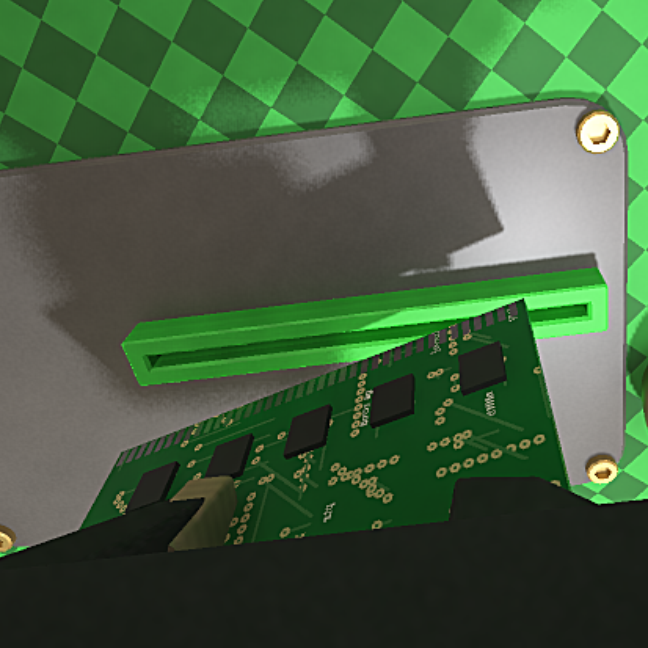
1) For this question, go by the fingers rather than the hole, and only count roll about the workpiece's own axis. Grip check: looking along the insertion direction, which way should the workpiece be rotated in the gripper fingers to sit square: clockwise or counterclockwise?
Clockwise
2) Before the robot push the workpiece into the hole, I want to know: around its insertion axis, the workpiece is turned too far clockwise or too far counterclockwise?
Too far counterclockwise
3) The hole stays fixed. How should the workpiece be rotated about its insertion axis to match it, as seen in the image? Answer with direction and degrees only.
clockwise 17 degrees
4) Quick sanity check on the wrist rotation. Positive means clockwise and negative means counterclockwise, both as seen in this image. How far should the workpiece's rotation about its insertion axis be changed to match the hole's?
17°
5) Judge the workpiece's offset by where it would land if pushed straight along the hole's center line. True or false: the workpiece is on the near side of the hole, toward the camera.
False
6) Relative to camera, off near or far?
Far
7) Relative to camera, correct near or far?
Near
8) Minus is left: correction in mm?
7.4 mm
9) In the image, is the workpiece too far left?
Yes
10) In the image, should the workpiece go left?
No
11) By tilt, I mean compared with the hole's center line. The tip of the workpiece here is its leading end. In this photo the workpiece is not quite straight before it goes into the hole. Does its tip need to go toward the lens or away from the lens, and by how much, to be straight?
Away from the lens, 4°
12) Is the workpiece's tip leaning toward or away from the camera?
It's leaning toward the camera.
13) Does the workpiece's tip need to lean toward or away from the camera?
It needs to lean away from the camera.
